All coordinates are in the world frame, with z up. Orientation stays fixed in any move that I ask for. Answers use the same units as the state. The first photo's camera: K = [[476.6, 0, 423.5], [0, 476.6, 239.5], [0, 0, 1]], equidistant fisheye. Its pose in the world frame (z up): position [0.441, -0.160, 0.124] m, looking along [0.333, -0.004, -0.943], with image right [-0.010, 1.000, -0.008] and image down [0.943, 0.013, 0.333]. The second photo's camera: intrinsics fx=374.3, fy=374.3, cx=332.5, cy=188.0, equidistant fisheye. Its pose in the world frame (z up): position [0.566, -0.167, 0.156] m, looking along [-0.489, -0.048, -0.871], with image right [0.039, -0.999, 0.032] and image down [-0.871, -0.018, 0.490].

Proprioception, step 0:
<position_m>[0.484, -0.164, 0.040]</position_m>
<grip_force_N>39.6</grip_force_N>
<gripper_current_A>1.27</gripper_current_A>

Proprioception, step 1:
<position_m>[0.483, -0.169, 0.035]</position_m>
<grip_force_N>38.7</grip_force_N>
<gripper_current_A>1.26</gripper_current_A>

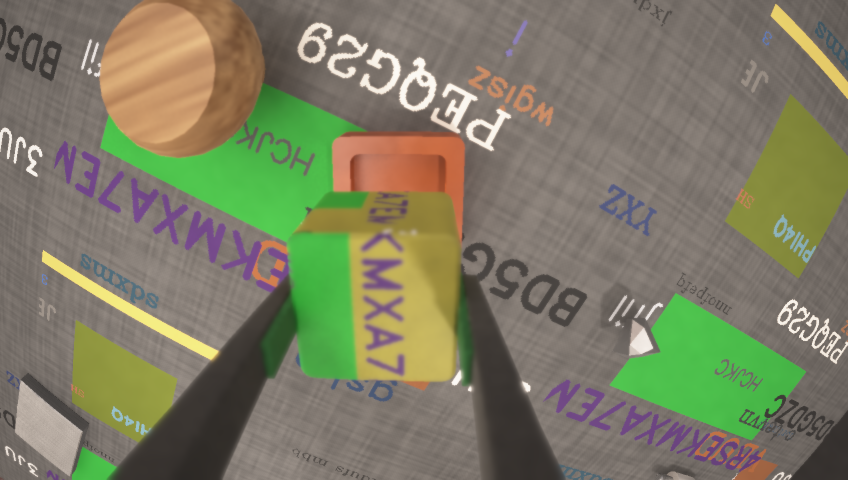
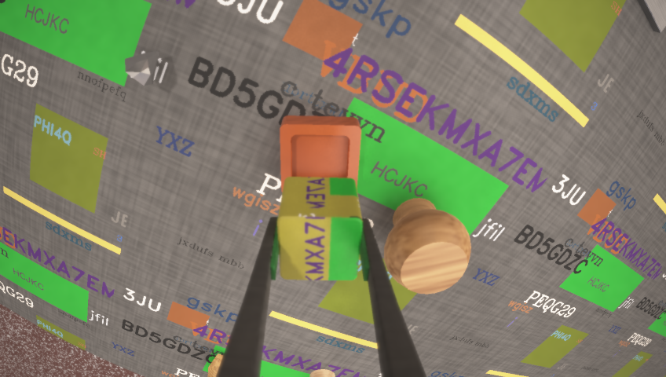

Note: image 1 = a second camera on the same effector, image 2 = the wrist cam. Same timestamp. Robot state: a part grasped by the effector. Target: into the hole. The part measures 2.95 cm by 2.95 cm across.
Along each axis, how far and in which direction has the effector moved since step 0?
[-0.001, -0.005, -0.005]
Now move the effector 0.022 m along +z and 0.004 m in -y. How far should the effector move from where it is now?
[0.000, -0.004, 0.022]
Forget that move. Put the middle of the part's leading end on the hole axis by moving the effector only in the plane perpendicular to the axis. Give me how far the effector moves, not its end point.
[0.000, 0.000, 0.000]
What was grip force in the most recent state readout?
38.7 N
